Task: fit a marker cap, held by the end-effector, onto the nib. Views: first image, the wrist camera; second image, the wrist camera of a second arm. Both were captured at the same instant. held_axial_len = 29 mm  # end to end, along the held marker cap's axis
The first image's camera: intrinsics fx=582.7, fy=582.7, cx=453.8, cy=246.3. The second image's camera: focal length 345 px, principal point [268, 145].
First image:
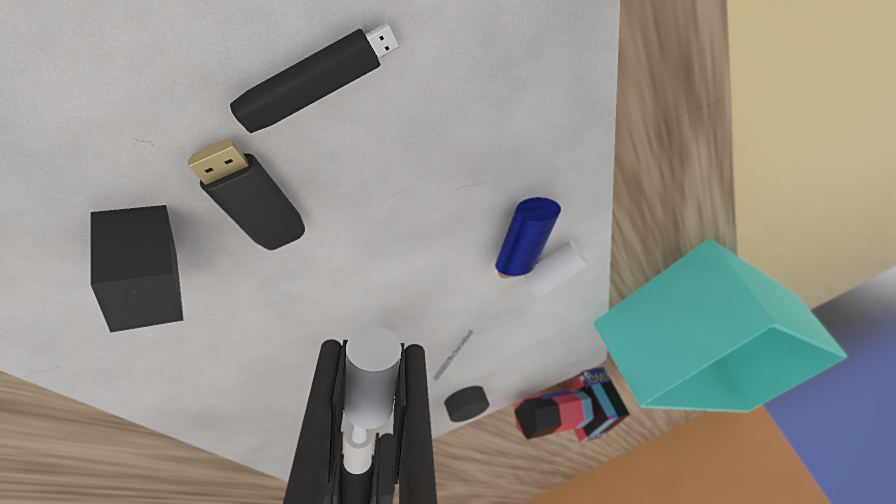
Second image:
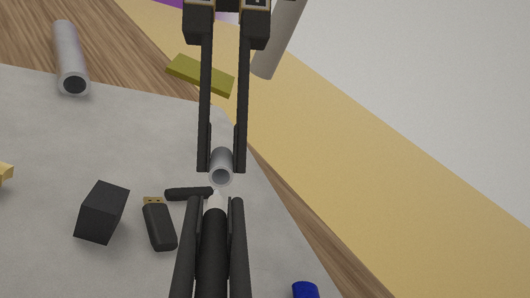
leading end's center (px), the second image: [220, 176]
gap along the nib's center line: 1.19 cm
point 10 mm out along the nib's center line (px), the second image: [216, 183]
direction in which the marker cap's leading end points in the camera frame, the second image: [0.11, 0.39, -0.92]
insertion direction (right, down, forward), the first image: [-0.14, 0.74, 0.65]
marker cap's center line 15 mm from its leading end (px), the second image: [221, 165]
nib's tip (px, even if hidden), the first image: [360, 419]

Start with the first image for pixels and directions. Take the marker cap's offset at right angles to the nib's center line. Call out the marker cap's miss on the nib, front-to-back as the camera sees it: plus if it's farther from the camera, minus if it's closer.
-3.3 mm
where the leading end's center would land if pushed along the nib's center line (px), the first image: [366, 428]
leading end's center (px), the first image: [368, 407]
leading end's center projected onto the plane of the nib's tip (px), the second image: [220, 186]
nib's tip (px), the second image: [216, 191]
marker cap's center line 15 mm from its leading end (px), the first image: [371, 378]

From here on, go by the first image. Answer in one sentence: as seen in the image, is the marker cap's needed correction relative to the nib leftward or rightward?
Its needed correction is leftward.

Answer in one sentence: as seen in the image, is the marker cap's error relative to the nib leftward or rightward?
Its error is rightward.
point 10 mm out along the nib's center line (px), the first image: [361, 400]
